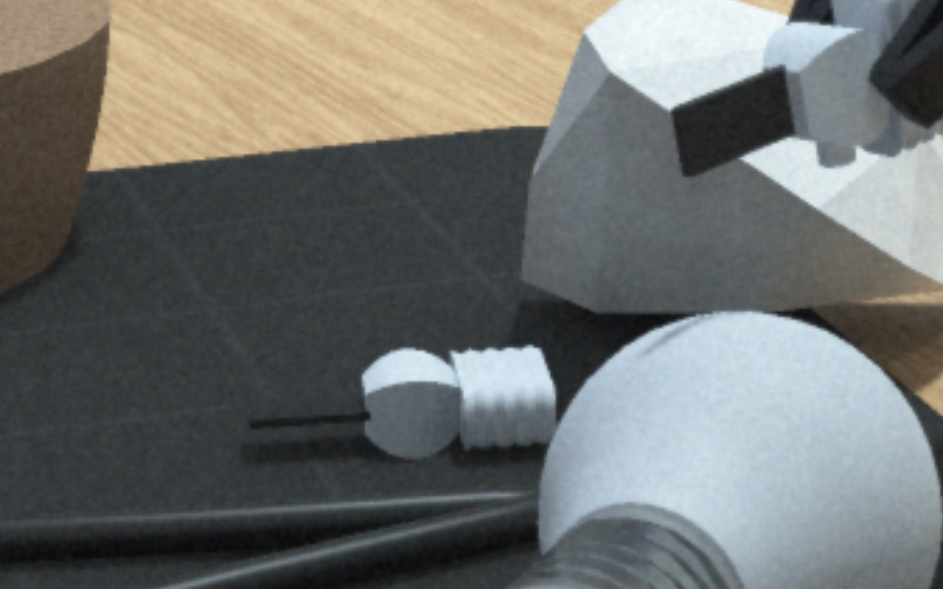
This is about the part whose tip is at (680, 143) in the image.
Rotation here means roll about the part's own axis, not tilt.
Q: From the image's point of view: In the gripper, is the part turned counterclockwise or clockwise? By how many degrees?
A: counterclockwise, 12 degrees
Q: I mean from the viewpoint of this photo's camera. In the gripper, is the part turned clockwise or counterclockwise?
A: counterclockwise
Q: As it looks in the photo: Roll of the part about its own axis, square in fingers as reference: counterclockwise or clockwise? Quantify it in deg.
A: counterclockwise, 12 degrees
